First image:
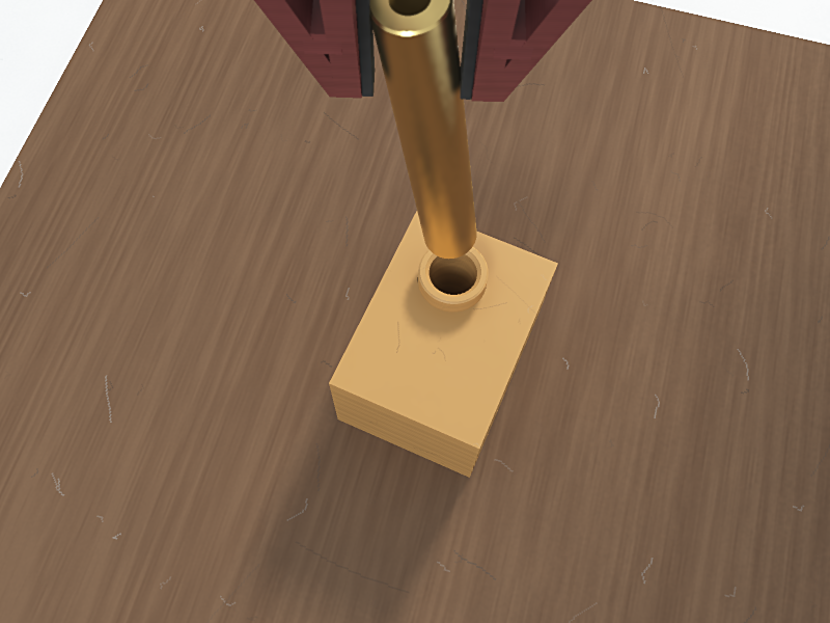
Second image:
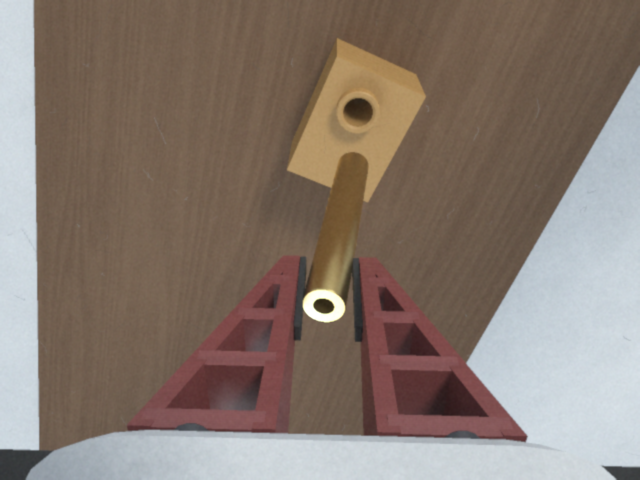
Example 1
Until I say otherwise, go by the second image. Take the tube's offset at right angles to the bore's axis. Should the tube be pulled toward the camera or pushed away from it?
pulled
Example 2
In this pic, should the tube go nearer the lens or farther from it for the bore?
Nearer
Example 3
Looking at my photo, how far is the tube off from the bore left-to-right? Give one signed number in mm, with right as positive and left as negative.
-3 mm
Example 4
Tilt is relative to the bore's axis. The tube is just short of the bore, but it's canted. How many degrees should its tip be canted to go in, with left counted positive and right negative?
+7°
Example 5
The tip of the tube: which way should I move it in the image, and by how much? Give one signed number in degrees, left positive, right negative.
7°
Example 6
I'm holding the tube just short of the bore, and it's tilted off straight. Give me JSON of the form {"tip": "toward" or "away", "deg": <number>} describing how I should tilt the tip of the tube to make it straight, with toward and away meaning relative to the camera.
{"tip": "away", "deg": 3}
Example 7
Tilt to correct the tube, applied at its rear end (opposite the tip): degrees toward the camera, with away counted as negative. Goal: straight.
3°
